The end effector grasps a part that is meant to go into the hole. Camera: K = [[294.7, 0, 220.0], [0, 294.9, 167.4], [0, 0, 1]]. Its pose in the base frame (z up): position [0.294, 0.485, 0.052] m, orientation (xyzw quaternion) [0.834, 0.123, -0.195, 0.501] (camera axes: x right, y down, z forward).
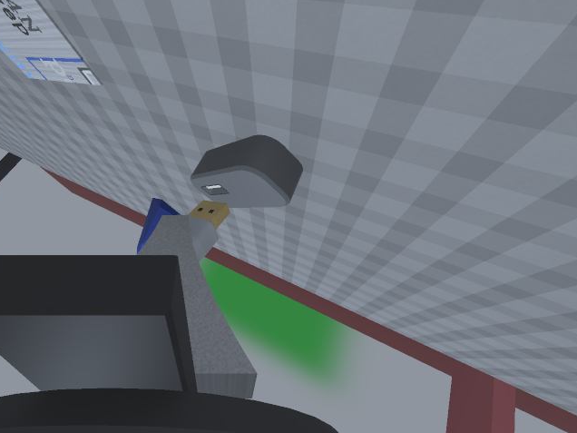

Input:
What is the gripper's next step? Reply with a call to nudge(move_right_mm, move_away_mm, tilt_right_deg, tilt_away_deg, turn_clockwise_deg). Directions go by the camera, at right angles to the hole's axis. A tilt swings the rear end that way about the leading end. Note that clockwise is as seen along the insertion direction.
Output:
nudge(-3.6, -3.4, 12, 18, -18)
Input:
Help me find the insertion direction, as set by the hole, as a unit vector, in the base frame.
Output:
[0.00, 0.00, -1.00]
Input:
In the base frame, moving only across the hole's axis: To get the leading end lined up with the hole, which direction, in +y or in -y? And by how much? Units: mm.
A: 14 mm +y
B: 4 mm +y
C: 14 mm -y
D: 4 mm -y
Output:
B
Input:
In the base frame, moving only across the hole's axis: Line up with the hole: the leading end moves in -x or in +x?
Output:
-x
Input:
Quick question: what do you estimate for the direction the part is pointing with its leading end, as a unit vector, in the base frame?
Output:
[0.16, -0.34, -0.93]
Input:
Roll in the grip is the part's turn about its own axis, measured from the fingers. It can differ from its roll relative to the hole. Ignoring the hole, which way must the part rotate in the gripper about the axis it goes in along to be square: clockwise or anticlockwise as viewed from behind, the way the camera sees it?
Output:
clockwise
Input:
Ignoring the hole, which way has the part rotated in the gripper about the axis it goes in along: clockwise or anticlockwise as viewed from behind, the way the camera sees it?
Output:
anticlockwise
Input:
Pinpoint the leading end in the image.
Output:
[216, 206]
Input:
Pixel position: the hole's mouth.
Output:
[214, 189]
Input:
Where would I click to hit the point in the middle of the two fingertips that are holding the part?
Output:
[179, 243]
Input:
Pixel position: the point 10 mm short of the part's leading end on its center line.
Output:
[200, 222]
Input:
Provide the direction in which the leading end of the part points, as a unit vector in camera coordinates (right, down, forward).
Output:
[0.55, -0.51, 0.66]
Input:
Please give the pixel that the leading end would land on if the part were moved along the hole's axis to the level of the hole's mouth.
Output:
[221, 197]
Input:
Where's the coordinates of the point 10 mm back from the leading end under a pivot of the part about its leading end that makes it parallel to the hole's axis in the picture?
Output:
[204, 229]
